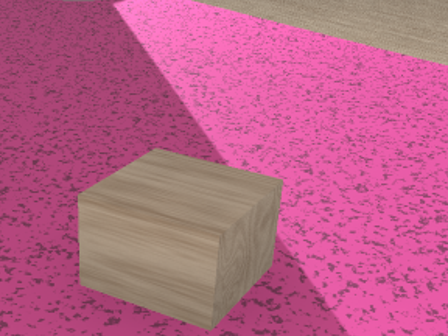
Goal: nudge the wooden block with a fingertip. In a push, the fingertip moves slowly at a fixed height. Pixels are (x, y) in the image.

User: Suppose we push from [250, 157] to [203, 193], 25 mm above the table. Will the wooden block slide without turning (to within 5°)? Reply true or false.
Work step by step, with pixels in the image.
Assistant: In the image, it goes mostly left.
The center of mass is at [181, 232]. Projected to the push's height, it's at [182, 209].
The push's line passes through the center of mass.
Pushing left, through the center of mass, slides it with almost no turn.
Answer: true
